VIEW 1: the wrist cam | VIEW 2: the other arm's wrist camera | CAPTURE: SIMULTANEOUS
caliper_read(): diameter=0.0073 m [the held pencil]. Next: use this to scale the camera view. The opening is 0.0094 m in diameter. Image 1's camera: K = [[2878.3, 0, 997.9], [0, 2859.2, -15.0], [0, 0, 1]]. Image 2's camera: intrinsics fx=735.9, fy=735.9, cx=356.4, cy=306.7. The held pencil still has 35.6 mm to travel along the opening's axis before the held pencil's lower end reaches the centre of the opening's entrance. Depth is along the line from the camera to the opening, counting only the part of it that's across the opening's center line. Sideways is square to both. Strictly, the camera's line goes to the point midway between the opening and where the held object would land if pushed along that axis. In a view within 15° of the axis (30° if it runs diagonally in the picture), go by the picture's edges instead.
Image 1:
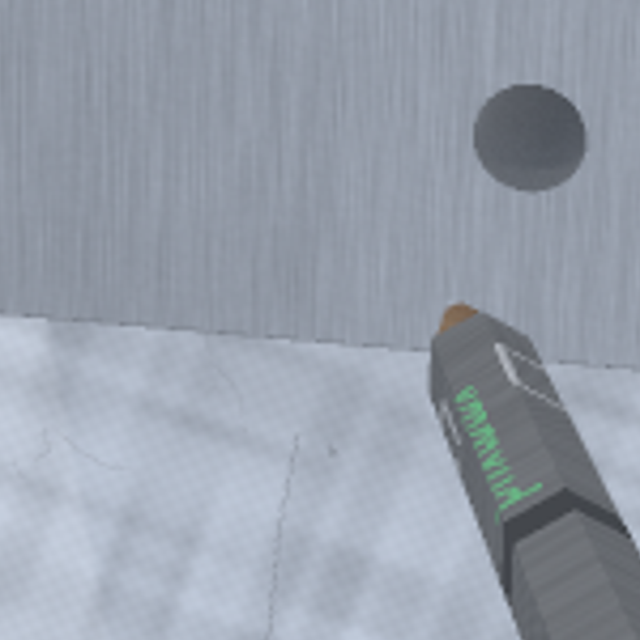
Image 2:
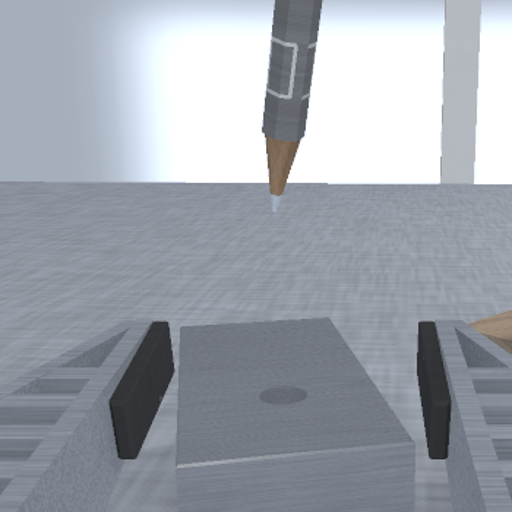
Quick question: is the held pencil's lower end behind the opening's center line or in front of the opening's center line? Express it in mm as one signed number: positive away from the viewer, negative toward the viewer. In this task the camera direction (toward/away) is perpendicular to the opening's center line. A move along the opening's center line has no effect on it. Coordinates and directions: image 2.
-1
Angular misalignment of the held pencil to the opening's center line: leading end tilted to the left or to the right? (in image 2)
Left
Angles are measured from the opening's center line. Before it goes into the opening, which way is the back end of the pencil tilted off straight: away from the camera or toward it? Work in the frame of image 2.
The back end is tilted 17° toward the camera.
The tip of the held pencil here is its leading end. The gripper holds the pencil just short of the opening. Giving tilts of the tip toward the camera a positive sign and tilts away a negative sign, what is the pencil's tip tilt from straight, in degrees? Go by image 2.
-17°
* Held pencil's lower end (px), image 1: [452, 303]
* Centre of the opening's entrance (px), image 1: [529, 138]
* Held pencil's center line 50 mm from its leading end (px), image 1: [565, 560]
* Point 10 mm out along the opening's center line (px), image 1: [508, 177]
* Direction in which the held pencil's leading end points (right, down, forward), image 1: [-0.30, -0.17, 0.94]
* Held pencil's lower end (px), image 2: [274, 211]
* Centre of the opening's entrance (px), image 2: [283, 395]
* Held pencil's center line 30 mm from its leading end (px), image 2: [294, 39]
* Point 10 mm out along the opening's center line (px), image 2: [281, 346]
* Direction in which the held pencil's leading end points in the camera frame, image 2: [-0.16, 0.85, 0.51]
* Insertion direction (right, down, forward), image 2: [0.00, 0.97, 0.26]
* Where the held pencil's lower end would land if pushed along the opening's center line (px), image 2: [279, 396]
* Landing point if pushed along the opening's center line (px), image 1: [535, 146]
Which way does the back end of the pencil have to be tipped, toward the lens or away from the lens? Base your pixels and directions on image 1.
Away from the lens
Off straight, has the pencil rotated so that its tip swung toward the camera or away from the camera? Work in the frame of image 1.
Away from the camera
